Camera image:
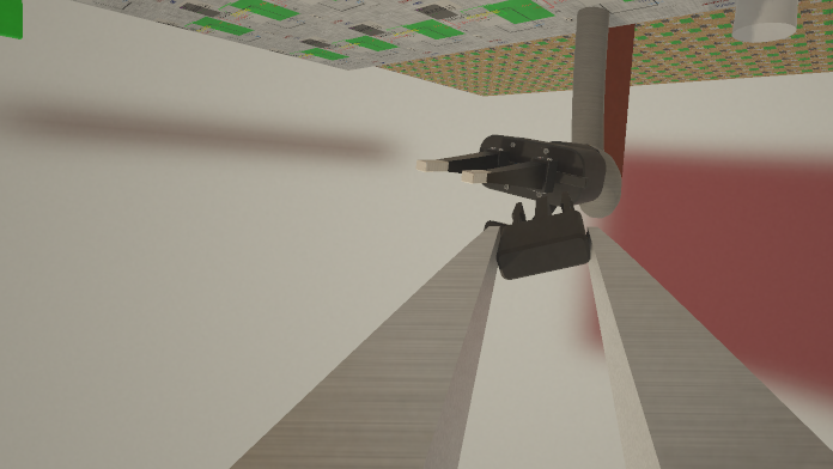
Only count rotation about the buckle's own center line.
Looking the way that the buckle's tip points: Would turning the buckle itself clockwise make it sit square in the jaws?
yes

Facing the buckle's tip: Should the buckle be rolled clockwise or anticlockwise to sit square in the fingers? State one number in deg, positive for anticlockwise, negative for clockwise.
14

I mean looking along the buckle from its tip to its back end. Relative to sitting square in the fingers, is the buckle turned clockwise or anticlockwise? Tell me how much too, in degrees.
clockwise, 14 degrees
